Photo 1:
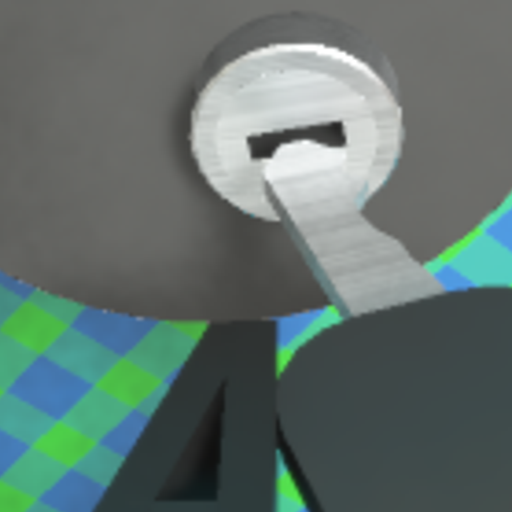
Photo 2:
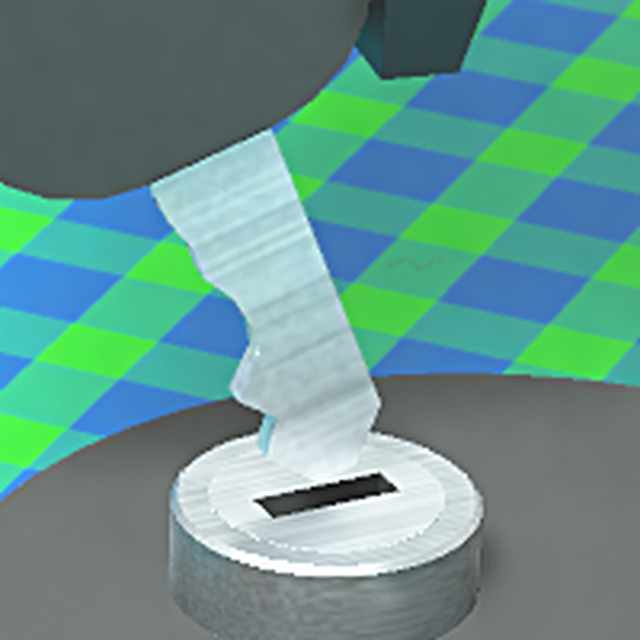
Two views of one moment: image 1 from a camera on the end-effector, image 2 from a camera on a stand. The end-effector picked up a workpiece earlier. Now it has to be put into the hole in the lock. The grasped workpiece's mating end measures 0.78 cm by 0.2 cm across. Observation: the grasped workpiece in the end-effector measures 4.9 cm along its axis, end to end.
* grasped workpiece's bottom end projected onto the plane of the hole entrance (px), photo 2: [330, 495]
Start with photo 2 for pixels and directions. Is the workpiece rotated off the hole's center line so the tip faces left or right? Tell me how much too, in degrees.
right, 21°
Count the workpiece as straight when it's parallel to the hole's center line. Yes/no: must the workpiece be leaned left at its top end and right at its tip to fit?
no
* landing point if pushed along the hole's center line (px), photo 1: [293, 140]
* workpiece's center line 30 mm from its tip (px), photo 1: [448, 383]
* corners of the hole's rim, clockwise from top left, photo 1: [245, 135], [342, 120], [347, 145], [251, 160]
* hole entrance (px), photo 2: [326, 495]
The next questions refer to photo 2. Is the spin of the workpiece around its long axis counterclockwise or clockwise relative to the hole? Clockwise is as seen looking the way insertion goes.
clockwise
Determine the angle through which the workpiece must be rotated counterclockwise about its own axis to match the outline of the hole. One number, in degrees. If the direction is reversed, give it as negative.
11
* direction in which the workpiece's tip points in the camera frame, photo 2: [0.33, 0.82, 0.47]
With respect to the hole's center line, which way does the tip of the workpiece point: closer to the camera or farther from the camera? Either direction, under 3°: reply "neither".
farther
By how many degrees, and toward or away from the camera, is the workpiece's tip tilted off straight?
5 degrees, away from the camera.
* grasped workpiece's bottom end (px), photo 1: [293, 152]
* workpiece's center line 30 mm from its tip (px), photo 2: [158, 38]
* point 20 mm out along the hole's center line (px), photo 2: [338, 184]
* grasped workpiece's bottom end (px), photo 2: [332, 466]
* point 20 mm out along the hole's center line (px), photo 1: [295, 287]
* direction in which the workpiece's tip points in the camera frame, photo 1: [-0.37, -0.62, 0.69]
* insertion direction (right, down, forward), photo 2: [-0.03, 0.91, 0.42]
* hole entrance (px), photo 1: [296, 140]
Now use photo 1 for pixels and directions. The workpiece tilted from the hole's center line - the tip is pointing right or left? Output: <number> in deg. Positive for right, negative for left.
-21
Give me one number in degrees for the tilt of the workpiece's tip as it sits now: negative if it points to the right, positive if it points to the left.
+21°
